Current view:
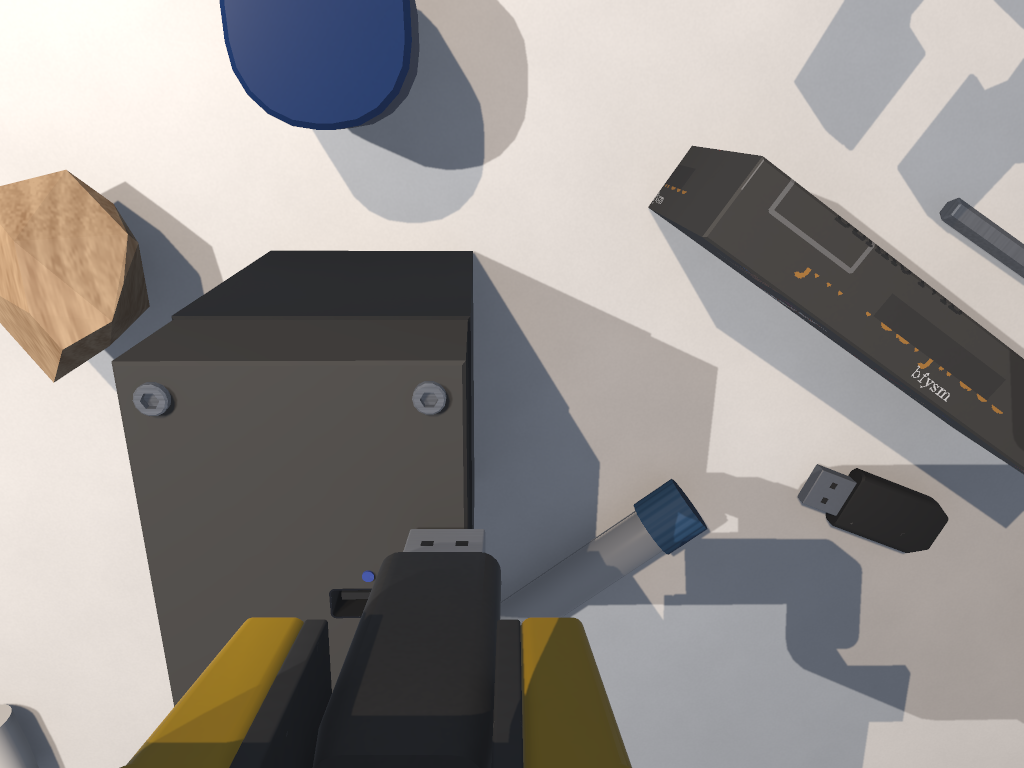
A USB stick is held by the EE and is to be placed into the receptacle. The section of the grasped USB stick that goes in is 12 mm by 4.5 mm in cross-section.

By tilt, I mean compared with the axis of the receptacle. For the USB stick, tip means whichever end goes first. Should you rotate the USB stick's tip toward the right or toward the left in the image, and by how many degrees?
Toward the left, 3.8°

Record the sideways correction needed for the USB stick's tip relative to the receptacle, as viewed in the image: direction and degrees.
Left, 3.8°

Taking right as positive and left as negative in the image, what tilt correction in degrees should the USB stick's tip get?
-3.8°

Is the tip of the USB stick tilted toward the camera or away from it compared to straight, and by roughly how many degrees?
Away from the camera, 7.1°

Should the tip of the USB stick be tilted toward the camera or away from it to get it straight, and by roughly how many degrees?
Toward the camera, 7.1°

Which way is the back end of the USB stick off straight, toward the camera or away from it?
Toward the camera, by 7.1°.

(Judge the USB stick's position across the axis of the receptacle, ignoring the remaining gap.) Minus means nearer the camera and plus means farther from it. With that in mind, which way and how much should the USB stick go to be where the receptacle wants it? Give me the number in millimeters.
+14.6 mm

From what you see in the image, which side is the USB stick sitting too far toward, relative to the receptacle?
The right
